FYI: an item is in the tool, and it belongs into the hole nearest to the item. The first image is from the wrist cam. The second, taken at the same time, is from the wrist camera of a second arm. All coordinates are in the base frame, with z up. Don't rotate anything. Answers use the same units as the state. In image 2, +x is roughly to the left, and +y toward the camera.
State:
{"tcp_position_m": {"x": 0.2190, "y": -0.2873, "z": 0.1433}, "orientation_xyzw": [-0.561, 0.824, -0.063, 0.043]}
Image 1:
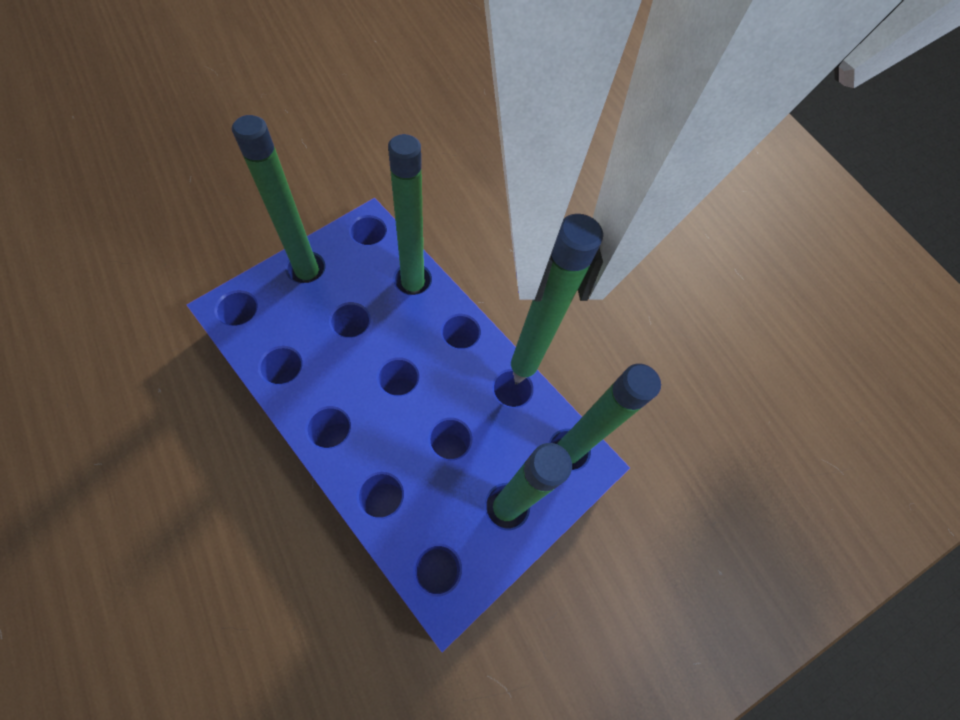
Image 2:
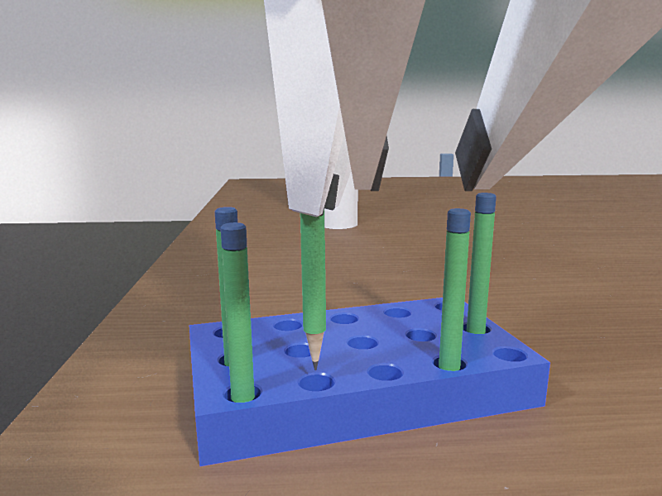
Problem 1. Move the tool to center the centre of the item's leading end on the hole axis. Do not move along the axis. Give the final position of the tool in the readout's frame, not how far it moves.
{"x": 0.2186, "y": -0.2876, "z": 0.1433}
